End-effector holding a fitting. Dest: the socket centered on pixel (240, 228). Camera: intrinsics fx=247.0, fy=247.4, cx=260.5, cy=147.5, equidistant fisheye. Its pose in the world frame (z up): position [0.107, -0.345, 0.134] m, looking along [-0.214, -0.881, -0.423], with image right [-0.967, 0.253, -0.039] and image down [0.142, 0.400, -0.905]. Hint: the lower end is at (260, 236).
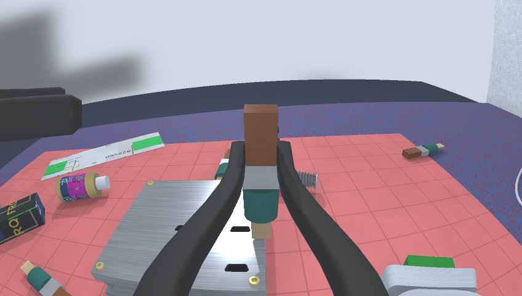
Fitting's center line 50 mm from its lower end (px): (260, 172)
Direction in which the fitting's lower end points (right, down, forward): [0.00, 0.82, 0.58]
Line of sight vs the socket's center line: 47°
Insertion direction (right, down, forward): [0.04, 0.91, 0.42]
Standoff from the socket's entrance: 1.1 mm
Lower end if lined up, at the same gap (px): (240, 227)
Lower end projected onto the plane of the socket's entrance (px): (261, 237)
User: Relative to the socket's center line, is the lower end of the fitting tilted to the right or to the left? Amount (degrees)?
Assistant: Left, 1°
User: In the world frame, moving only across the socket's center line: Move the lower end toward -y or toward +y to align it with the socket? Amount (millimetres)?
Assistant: -y, 10.9 mm
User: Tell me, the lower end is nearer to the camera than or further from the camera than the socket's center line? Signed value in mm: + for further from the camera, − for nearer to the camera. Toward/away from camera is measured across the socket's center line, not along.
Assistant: -9.1
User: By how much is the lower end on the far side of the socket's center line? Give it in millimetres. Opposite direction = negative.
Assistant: -9.1
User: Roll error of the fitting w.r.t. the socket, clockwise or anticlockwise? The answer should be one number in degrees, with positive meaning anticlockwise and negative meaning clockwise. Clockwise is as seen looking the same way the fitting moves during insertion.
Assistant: 0
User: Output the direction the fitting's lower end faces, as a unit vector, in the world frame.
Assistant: [-0.01, -0.18, -0.98]
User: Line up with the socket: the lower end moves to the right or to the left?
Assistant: Left
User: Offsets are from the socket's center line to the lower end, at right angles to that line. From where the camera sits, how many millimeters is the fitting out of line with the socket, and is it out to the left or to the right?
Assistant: 11.9 mm, to the right
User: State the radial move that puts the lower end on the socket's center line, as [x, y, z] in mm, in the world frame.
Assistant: [10.3, -10.9, 0.0]
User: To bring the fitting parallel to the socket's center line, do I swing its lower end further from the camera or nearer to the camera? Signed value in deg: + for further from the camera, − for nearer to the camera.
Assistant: -11
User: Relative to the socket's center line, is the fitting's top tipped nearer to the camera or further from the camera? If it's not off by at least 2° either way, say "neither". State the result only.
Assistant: Nearer
